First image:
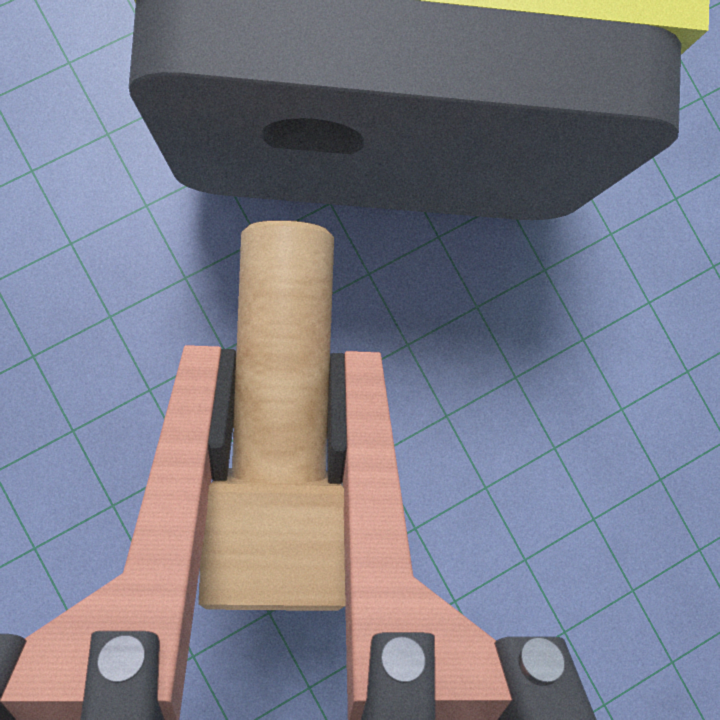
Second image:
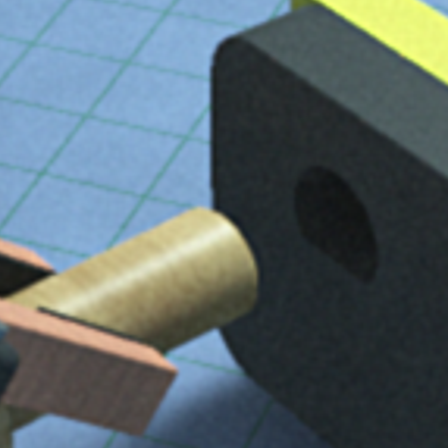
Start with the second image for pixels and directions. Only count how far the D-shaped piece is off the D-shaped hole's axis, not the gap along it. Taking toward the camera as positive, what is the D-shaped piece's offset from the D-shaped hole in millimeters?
-2 mm
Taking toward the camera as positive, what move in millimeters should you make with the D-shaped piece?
2 mm
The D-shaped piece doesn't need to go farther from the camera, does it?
No, it doesn't.
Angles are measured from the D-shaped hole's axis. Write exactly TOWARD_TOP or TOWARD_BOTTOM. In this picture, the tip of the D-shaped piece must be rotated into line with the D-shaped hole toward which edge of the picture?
TOWARD_BOTTOM
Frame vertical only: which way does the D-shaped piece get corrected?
Toward the bottom
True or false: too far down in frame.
False
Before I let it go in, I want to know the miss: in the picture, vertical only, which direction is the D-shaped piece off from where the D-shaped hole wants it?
Up
